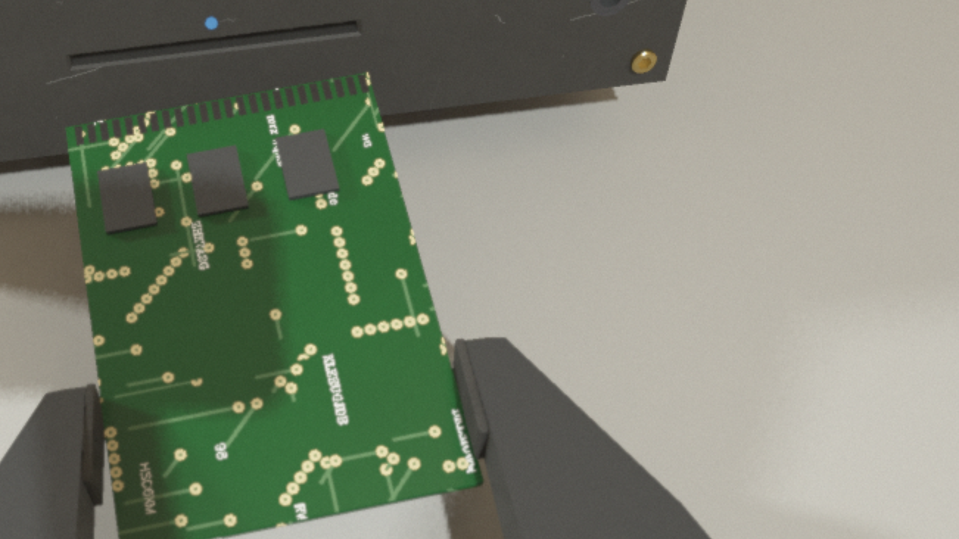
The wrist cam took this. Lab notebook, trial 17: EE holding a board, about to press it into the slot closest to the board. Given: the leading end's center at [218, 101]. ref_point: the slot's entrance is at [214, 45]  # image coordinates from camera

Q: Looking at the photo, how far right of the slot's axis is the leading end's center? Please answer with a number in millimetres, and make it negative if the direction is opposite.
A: 0
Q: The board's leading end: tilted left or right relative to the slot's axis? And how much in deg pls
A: 6° left
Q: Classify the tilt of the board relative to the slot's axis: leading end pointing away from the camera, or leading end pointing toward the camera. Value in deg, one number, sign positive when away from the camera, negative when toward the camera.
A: -16
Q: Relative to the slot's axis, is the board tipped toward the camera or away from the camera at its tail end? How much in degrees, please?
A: 16° away
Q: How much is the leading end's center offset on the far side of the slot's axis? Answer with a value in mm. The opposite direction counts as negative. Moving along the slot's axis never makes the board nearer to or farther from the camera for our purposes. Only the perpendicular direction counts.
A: 0
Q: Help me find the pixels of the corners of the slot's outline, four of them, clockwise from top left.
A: [69, 57], [358, 22], [359, 33], [72, 67]
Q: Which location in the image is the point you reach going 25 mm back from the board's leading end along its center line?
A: [245, 235]
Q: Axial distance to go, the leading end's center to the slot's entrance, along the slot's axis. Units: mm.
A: 16 mm
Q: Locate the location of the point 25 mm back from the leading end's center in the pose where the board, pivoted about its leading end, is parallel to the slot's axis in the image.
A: [226, 207]
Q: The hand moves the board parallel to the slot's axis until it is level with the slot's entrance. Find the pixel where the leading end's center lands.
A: [213, 45]
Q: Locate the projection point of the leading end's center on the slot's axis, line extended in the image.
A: [219, 101]
